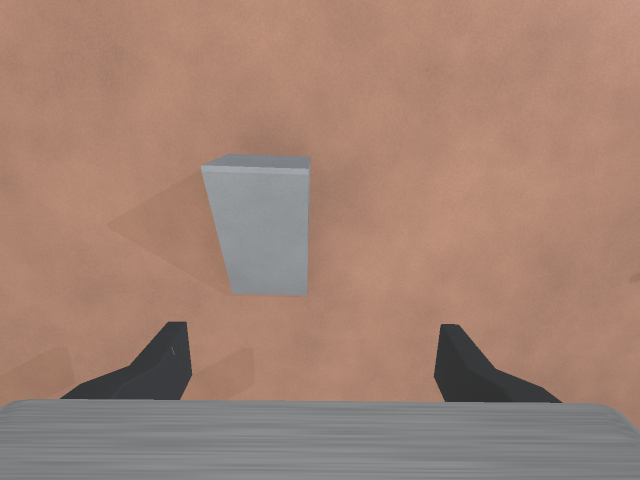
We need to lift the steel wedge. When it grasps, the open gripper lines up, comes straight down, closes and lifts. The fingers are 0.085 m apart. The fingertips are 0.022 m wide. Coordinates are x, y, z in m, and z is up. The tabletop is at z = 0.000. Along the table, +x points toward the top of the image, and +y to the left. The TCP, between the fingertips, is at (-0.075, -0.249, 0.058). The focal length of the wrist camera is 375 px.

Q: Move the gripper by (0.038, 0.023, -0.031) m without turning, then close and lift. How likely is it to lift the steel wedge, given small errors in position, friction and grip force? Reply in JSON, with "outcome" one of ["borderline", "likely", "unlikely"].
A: {"outcome": "likely"}
